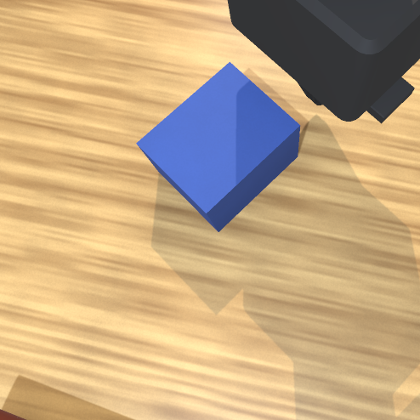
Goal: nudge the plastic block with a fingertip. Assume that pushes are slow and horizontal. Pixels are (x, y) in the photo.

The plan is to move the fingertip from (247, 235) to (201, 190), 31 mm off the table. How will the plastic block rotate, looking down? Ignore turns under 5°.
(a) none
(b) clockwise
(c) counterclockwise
b
